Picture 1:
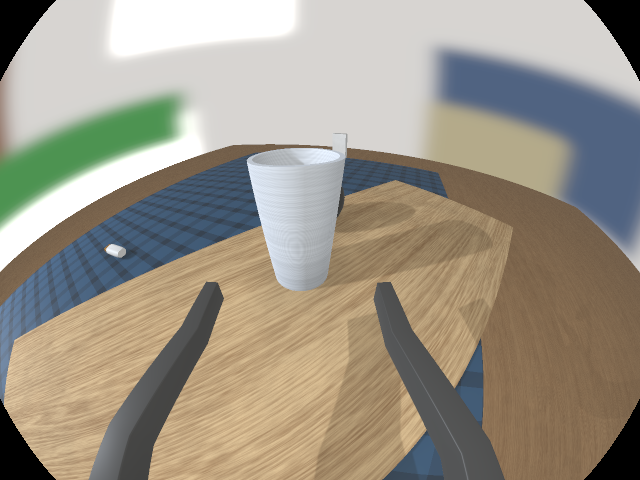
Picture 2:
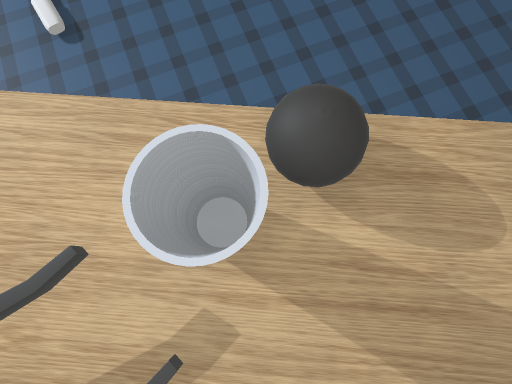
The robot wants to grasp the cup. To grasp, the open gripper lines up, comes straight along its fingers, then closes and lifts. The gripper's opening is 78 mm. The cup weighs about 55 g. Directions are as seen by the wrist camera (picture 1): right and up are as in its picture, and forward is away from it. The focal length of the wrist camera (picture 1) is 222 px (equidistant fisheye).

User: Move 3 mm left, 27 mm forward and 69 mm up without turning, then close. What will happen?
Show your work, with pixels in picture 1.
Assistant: Open fingertips: [235, 173] and [358, 170]
Their height above the table: 91 mm
Way in: clear.
The fingers overlap it by 22 mm from their tips.
Width at the pads: 58 mm
Once gripped, the pads press on it about 20° from head-on.
Weight: about 55 g
Center of mass: [298, 223]
The pads can hold that.
Answer: It's held firmly, and lifts cleanly.
